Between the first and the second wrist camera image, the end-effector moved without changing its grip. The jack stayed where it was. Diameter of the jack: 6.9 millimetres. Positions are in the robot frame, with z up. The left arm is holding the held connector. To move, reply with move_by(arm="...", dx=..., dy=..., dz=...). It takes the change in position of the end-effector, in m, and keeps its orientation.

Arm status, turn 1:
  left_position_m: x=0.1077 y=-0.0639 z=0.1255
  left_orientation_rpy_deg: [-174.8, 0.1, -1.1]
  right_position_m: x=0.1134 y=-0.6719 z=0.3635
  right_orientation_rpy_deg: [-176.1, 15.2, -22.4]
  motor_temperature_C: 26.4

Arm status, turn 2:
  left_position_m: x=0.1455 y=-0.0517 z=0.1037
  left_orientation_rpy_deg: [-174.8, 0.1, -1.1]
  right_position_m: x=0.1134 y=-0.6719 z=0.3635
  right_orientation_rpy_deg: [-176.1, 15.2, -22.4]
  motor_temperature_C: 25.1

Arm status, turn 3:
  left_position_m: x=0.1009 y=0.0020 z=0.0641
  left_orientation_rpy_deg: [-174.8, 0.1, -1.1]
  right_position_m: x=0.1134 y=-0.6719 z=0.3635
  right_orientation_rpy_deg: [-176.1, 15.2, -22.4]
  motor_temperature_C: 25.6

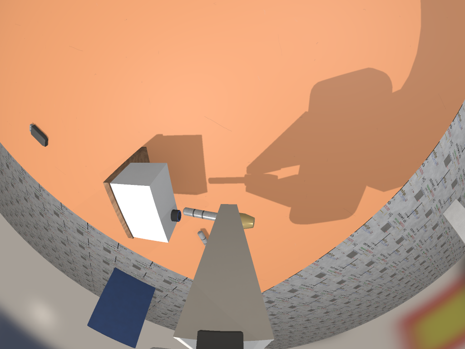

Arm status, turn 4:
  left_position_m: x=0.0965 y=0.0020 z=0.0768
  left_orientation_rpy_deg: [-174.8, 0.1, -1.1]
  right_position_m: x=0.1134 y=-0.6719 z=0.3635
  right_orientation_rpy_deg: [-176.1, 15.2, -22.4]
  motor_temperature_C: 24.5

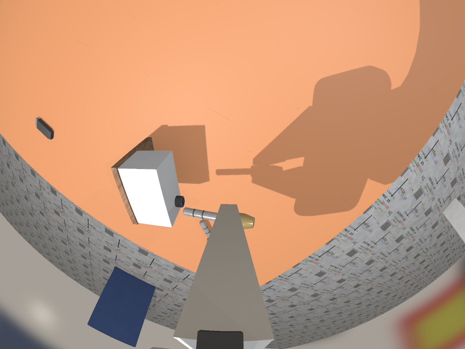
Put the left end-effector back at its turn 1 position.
move_by(arm="left", dx=0.0112, dy=-0.0659, dz=0.0487)

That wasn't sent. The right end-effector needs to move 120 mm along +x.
move_by(arm="right", dx=0.1200, dy=0.0000, dz=0.0000)
